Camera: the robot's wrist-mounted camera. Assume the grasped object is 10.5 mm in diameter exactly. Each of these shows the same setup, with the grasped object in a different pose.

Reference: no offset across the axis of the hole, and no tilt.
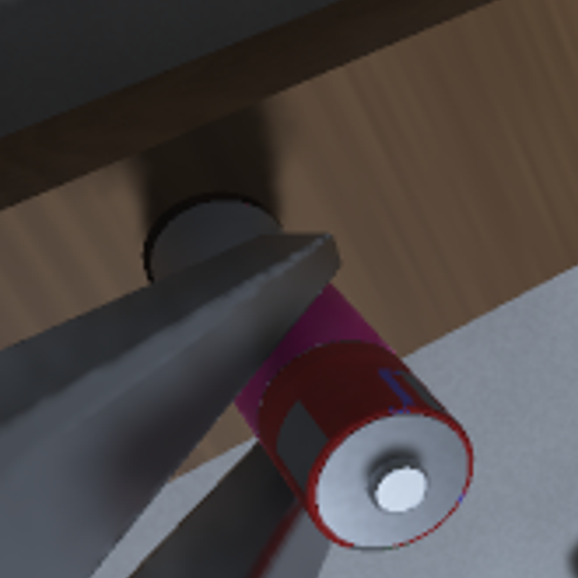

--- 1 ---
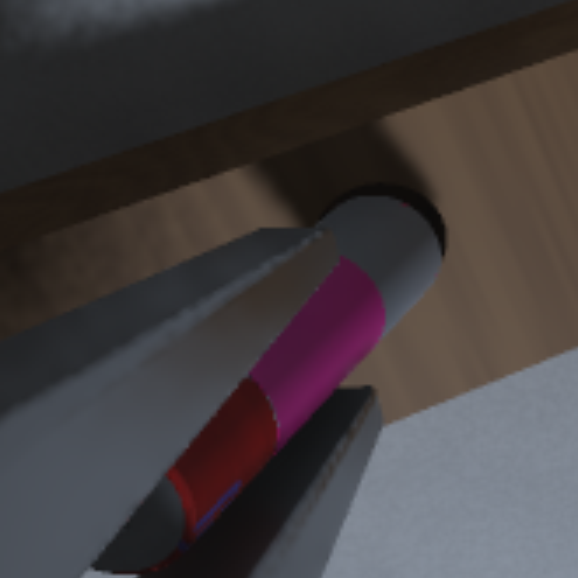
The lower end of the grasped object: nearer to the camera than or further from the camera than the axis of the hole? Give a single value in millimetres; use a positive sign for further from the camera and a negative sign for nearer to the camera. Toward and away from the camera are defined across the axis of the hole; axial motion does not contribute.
0.0
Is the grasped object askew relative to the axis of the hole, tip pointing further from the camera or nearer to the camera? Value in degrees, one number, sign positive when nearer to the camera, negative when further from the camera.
-1
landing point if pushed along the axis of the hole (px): (382, 240)

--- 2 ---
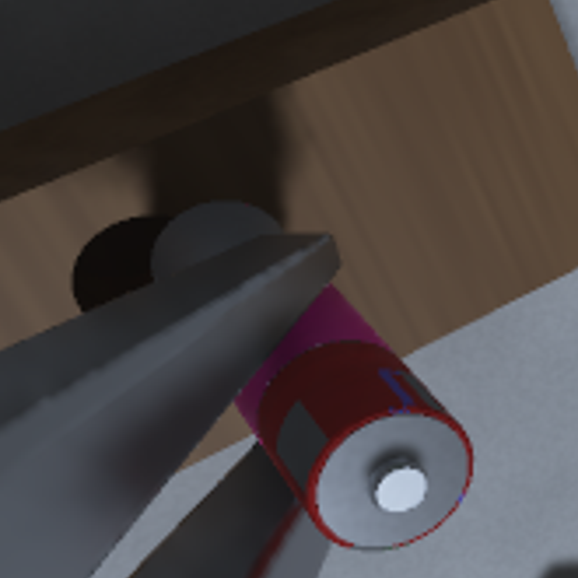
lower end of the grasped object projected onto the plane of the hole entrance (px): (219, 256)

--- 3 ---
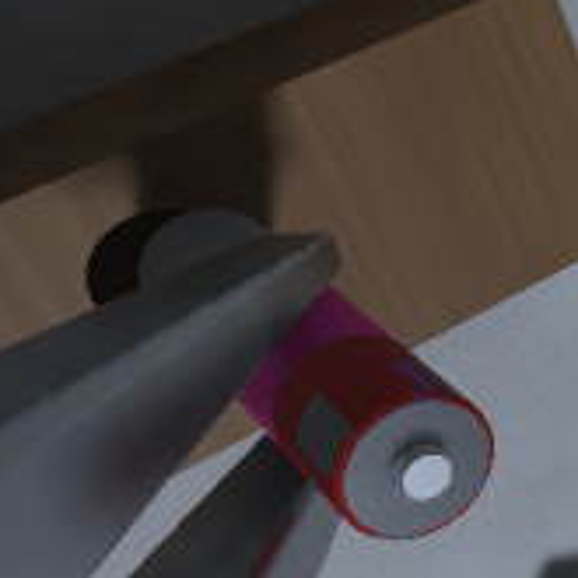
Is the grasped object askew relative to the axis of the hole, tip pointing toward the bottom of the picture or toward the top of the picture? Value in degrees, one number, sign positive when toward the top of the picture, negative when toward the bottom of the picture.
-1
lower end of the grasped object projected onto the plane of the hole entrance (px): (206, 264)

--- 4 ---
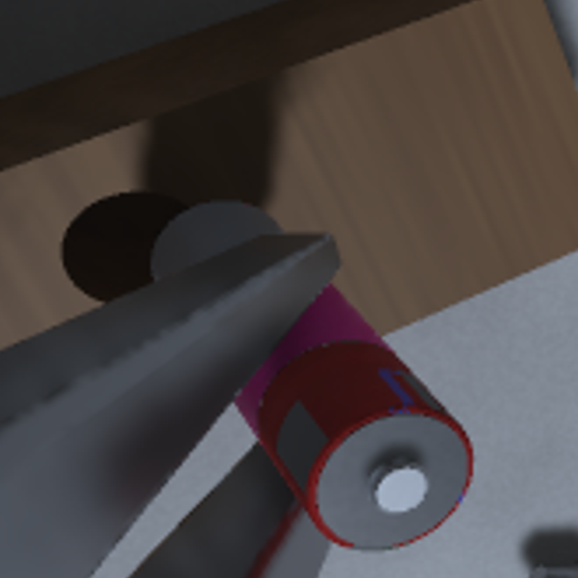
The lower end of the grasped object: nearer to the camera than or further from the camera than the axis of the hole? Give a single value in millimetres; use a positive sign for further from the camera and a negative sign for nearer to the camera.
-0.4
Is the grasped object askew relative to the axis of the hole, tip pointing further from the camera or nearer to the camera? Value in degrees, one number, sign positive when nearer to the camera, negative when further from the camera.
-3
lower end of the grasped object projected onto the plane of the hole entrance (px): (210, 229)

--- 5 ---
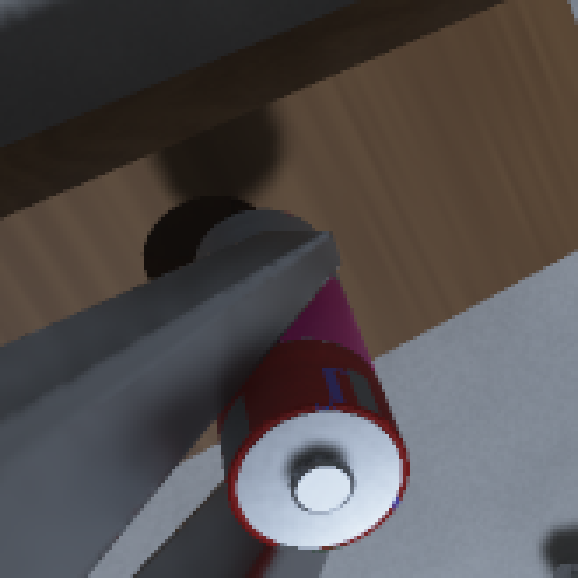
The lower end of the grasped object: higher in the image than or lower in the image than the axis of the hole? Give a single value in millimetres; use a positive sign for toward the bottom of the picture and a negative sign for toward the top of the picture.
-1.6
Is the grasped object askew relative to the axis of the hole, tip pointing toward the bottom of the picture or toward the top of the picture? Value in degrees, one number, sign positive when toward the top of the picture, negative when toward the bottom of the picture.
-4
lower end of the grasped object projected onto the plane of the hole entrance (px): (231, 231)

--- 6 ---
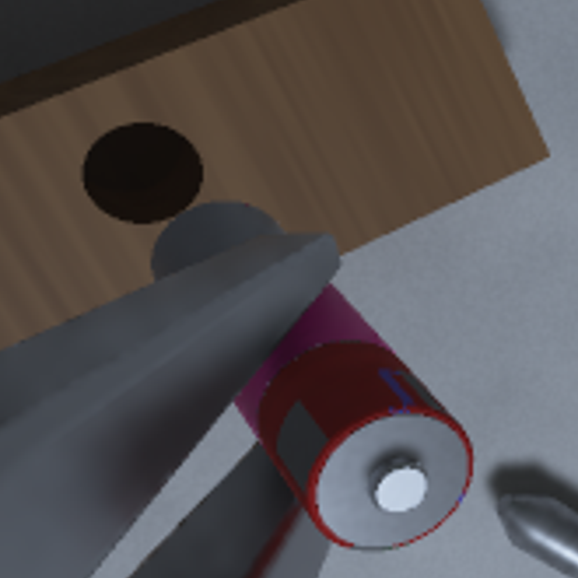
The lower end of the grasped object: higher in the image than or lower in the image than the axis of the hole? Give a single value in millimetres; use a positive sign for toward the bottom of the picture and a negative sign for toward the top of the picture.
-2.0
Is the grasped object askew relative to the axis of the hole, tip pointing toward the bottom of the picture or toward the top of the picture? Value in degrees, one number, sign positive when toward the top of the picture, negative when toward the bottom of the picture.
+5
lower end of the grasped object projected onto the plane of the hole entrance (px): (150, 154)

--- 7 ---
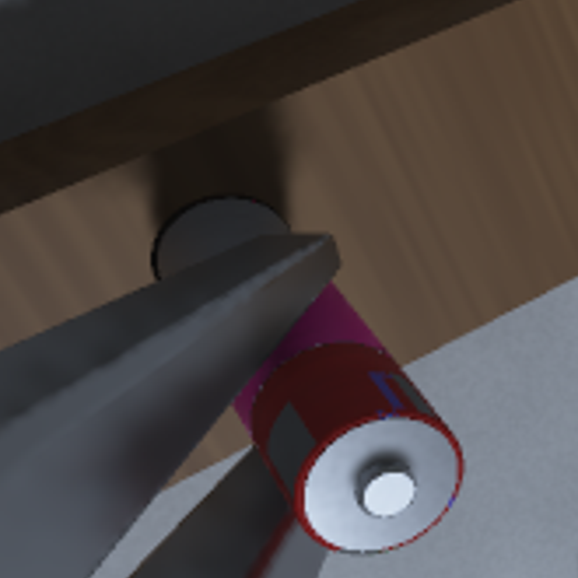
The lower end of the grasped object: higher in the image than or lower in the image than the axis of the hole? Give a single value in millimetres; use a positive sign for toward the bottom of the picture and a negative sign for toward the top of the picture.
0.0
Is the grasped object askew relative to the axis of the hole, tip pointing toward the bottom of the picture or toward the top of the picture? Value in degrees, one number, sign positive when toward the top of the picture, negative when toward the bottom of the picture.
0
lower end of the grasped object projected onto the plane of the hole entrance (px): (226, 254)
